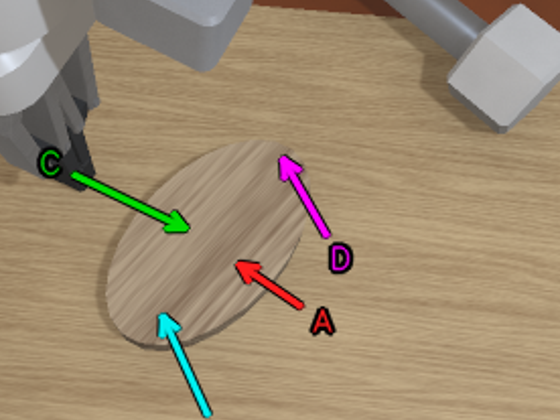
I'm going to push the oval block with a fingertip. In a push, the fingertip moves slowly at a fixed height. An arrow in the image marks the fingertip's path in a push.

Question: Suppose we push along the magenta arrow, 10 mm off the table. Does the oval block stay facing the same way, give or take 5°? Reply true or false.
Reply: false
